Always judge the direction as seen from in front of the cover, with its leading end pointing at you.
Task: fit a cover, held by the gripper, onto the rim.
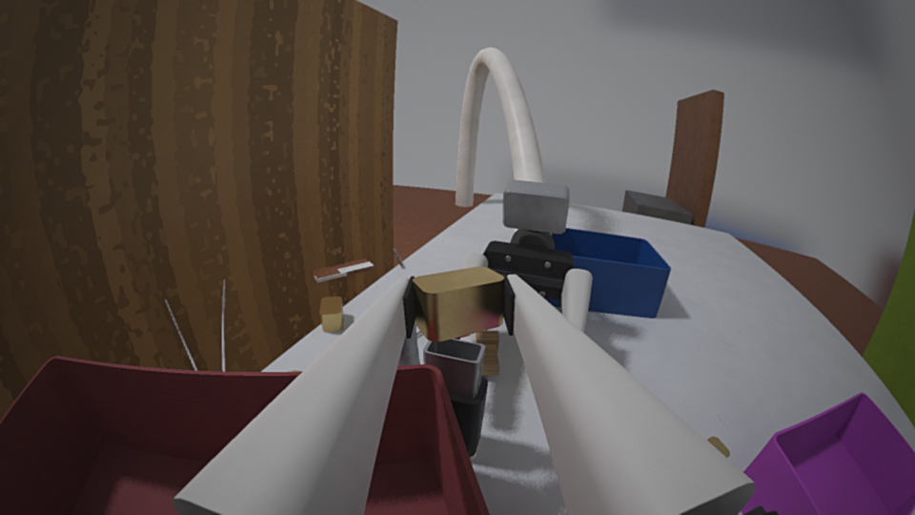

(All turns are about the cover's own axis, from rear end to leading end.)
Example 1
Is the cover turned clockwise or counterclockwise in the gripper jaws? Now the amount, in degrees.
24° clockwise
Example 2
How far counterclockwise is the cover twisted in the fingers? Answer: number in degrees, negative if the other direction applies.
-24
